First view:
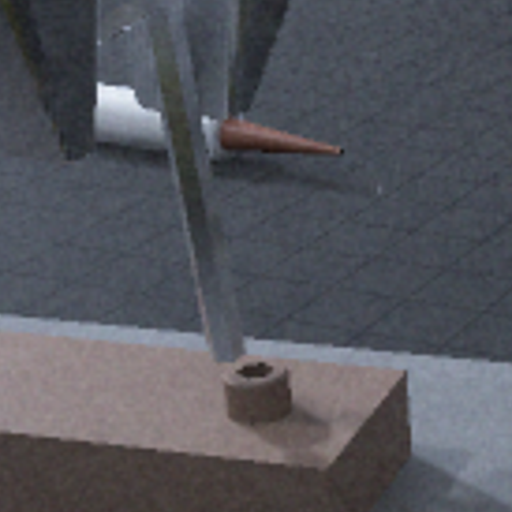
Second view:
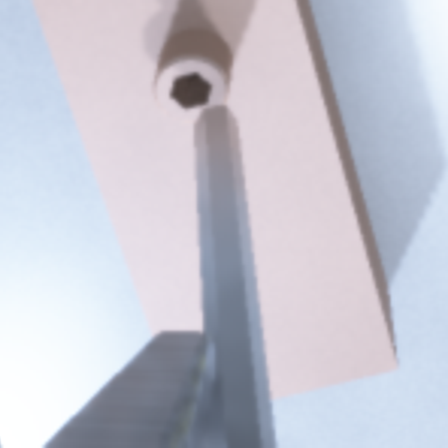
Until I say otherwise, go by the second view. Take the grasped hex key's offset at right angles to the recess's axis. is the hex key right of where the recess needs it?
yes

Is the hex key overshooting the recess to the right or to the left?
right

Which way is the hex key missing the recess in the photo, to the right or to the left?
It's missing it to the right.

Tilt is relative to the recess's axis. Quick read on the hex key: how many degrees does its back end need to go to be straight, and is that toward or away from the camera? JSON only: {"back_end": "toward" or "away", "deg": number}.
{"back_end": "away", "deg": 3}

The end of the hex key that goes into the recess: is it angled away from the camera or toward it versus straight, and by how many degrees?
Away from the camera, 3°

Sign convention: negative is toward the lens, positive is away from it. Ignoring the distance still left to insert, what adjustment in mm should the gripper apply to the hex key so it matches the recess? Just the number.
-1

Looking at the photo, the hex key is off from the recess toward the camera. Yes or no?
No

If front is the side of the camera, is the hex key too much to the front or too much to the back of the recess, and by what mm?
Too much to the back, 1 mm.

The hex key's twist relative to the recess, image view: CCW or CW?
CW

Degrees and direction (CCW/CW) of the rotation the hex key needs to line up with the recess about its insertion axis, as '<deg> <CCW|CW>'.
14 CCW

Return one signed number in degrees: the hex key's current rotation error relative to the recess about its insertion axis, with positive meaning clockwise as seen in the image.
14

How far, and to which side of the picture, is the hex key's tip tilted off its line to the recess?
7° to the left

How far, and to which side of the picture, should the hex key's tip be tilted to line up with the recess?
7° to the right
